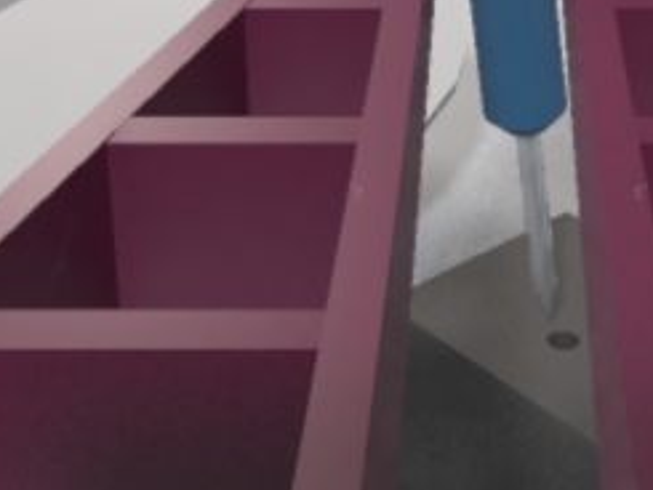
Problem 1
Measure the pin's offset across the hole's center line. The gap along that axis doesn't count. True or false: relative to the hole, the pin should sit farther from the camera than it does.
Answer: True
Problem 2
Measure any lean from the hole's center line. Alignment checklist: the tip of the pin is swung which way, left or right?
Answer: right
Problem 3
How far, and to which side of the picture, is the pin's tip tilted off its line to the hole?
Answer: 5.8° to the right
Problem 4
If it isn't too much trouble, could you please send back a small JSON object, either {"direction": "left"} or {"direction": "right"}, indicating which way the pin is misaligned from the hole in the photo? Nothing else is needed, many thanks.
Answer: {"direction": "left"}
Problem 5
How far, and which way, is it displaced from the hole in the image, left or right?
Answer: 1.7 mm left
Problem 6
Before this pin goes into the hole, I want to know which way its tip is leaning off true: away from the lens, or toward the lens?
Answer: Away from the lens
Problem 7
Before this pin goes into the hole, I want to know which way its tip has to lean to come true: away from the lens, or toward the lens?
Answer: Toward the lens
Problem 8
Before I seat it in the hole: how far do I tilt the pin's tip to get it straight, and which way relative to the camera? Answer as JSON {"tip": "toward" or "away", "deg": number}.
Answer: {"tip": "toward", "deg": 5.5}
